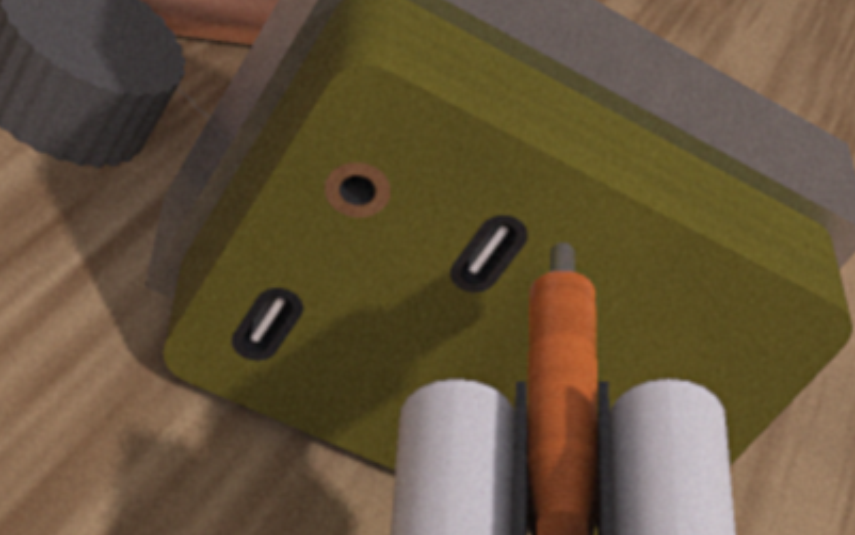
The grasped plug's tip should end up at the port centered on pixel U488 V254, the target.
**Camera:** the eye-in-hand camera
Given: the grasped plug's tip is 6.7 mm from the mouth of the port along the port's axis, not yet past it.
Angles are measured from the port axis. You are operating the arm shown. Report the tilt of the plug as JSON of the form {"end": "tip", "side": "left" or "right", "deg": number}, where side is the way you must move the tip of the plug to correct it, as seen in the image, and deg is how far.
{"end": "tip", "side": "left", "deg": 2}

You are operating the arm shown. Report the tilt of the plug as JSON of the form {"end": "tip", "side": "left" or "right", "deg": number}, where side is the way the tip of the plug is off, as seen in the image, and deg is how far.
{"end": "tip", "side": "right", "deg": 2}

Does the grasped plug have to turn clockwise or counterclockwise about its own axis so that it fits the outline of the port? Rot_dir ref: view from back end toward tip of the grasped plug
Clockwise

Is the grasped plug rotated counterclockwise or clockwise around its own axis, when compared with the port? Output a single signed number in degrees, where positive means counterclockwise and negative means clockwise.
+33

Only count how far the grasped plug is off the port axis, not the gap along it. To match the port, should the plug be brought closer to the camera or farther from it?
Farther

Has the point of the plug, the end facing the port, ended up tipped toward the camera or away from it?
Toward the camera

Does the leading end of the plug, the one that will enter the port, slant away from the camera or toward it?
toward

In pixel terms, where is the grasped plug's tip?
(562, 273)

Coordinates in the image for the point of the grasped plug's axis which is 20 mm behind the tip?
(562, 411)

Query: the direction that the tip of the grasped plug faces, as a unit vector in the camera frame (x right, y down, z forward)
[0.00, -0.72, 0.70]

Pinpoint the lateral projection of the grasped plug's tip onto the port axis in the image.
(488, 293)

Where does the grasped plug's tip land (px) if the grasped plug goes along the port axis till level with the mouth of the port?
(559, 234)
